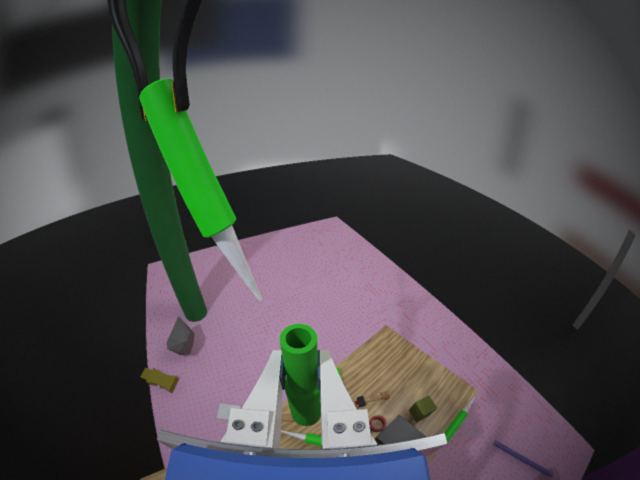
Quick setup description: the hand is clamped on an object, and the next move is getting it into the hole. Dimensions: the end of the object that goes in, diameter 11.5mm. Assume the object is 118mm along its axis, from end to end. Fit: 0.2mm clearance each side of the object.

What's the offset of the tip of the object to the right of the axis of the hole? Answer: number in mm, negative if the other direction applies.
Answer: -15.2

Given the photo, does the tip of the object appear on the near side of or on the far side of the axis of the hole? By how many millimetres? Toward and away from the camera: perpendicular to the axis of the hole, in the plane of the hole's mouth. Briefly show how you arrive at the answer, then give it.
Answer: Tip at (260, 299), hole at (298, 338)
Gap along the axis ≈ 0.8 mm
Pushed straight in, it lands at (260, 300)
Its miss has a component of 42.8 px to the far side
Scale that way ≈ 1.51 px/mm
Offset = 42.8 / 1.51 = 28.3 mm
Final answer: far side, 28.3 mm

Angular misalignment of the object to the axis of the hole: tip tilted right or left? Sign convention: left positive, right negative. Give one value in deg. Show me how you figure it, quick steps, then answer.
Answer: Tip at (260, 299)
50 mm back along its center line: (213, 215)
If it were straight, that would be at (245, 213)
The difference has a component of 34.9 px left
At about 2.22 px/mm, that's 34.9 / 2.22 = 15.7 mm
Its back end leans asin(15.7 / 50) = 18° that way, so its tip points right
Final answer: -18

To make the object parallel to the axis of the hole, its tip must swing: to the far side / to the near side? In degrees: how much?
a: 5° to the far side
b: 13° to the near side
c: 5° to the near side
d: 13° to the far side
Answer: d
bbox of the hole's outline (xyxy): [285, 328, 311, 348]
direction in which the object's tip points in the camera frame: [0.36, 0.84, 0.40]
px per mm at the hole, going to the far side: 1.7
